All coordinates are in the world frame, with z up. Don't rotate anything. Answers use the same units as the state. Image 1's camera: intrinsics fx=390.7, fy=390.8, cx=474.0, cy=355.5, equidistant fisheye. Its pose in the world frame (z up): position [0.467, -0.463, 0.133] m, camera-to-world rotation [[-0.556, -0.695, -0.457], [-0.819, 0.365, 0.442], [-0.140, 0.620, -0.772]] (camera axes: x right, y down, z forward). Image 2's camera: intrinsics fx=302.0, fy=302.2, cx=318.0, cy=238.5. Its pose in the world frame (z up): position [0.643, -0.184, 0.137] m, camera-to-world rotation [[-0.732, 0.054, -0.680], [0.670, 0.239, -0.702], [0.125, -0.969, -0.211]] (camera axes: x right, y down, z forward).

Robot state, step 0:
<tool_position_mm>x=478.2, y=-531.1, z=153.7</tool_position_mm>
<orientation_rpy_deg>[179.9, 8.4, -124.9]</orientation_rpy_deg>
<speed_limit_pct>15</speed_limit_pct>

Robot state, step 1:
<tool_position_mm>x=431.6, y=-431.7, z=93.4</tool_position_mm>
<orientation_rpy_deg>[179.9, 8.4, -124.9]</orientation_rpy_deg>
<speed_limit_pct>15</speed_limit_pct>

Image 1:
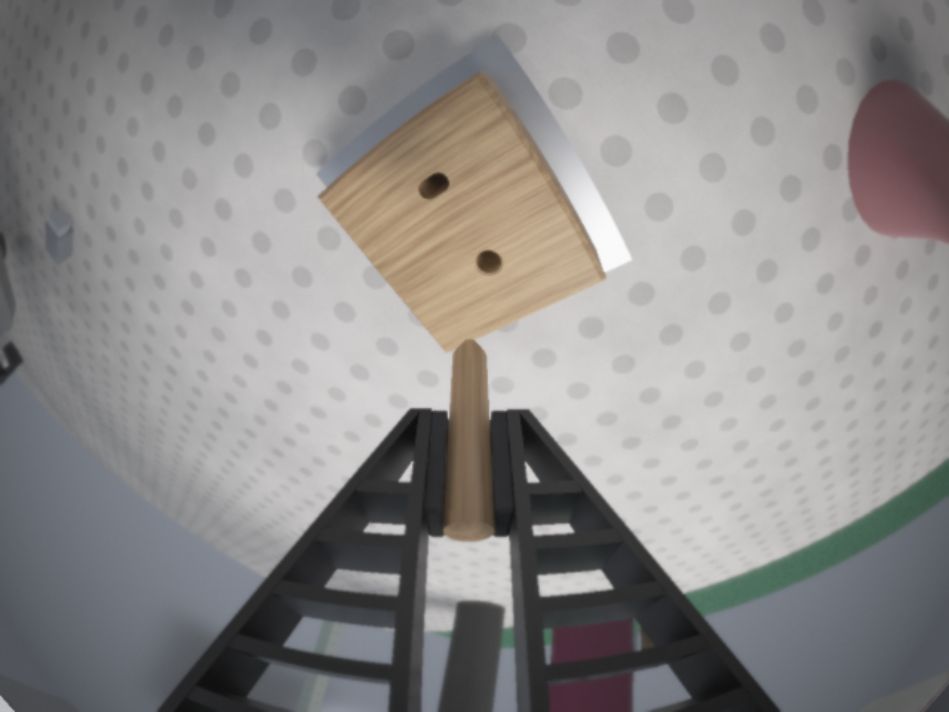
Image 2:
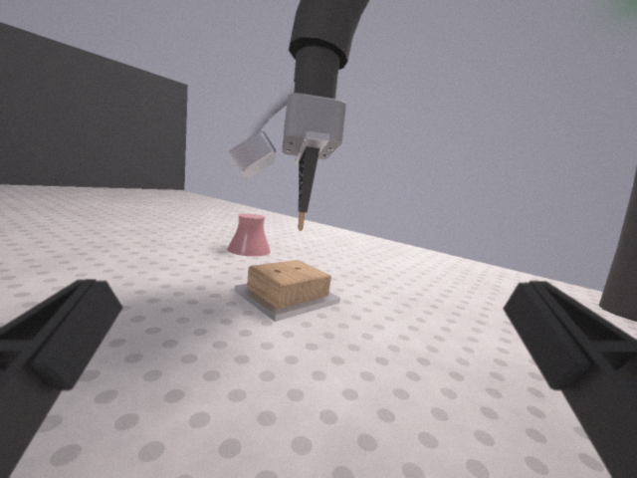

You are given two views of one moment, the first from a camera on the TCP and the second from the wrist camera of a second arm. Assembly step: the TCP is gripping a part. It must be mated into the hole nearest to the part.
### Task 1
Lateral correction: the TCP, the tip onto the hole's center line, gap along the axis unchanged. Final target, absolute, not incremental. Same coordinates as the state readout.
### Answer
x=430.6, y=-429.9, z=93.4
